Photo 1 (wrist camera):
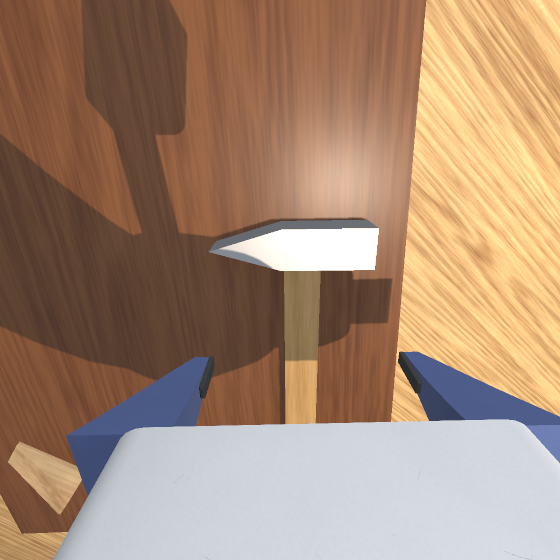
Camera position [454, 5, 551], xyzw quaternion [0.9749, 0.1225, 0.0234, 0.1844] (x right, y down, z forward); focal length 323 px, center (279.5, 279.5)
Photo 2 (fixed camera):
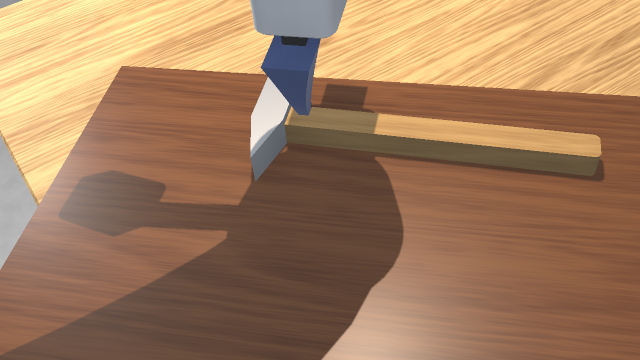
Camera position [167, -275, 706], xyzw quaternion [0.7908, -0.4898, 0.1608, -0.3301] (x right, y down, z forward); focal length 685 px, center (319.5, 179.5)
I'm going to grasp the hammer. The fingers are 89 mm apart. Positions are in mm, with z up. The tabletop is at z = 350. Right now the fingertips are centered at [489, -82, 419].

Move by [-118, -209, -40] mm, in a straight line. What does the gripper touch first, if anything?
Nothing
